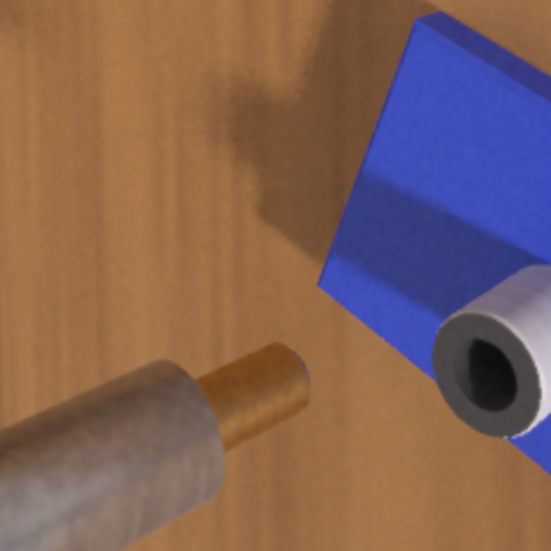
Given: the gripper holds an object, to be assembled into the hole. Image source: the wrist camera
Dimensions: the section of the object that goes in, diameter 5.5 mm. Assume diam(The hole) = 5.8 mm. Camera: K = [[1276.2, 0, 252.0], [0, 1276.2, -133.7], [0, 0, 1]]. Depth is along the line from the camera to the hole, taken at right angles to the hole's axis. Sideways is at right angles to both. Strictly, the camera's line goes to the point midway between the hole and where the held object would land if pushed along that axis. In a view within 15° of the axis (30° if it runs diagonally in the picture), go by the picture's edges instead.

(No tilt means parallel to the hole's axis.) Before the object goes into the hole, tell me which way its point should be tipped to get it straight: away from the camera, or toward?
Away

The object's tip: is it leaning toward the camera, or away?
toward

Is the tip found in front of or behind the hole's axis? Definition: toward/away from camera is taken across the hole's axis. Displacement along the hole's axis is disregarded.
Behind

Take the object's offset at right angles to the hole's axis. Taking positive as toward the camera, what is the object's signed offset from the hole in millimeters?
-6.5 mm

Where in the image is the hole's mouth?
(485, 375)

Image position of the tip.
(293, 373)

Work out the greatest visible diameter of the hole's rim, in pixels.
79 px

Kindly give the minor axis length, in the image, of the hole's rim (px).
56 px

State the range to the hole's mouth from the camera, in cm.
11.2 cm

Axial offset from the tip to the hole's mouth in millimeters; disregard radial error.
11.9 mm

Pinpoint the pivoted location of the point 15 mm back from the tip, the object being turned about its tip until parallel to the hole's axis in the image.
(160, 455)

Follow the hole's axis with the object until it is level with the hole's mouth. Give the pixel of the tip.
(379, 321)
